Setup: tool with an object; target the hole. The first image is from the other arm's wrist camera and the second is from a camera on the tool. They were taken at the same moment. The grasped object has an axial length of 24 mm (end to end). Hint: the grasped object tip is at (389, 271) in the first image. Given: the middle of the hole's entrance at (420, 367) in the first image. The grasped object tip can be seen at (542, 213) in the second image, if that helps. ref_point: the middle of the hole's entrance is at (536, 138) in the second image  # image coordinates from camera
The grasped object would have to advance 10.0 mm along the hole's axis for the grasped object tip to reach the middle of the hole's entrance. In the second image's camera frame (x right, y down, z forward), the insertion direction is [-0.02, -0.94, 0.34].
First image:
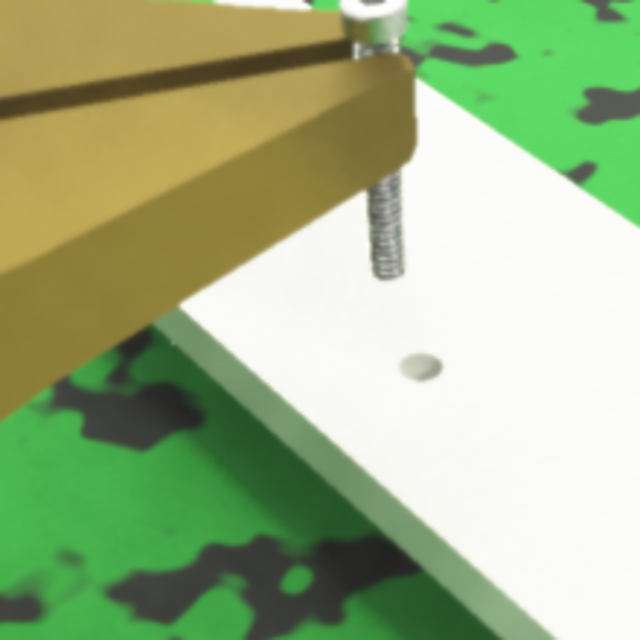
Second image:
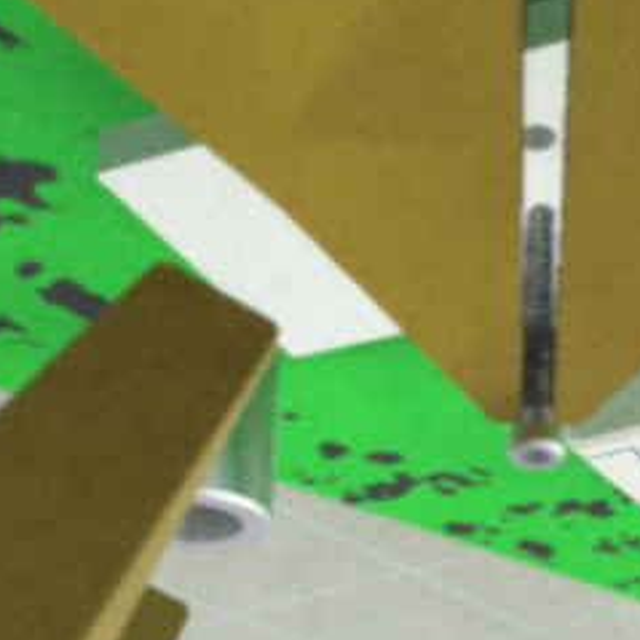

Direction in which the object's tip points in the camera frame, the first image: [0.04, 0.69, 0.72]
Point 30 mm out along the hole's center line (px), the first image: (420, 37)
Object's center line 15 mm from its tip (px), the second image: (538, 359)
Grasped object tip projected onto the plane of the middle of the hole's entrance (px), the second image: (539, 120)

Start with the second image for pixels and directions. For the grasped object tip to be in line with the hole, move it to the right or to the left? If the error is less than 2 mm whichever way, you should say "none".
none

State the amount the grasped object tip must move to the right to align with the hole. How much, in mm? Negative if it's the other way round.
-0.3
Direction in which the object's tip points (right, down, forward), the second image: [0.02, -0.92, 0.39]

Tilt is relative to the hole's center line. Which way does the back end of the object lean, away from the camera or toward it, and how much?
Toward the camera, 3 degrees.

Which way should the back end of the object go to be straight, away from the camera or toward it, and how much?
Away from the camera, 3 degrees.

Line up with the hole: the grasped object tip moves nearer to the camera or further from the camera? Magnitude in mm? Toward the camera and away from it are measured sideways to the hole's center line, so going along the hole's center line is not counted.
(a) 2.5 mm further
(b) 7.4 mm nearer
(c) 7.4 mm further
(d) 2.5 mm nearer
a

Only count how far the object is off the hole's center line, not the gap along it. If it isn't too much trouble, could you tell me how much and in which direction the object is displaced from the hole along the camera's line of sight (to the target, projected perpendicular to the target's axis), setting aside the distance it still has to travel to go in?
2.5 mm toward the camera

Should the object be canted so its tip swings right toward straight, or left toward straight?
Left
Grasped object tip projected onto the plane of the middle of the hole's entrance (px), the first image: (390, 371)
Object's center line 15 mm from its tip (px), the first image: (379, 110)
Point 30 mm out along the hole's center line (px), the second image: (545, 430)

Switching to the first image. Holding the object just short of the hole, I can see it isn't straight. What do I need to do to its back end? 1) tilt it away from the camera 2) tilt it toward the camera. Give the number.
1

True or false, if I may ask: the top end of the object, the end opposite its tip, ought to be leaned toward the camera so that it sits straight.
False

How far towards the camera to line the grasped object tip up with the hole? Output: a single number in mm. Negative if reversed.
-0.5
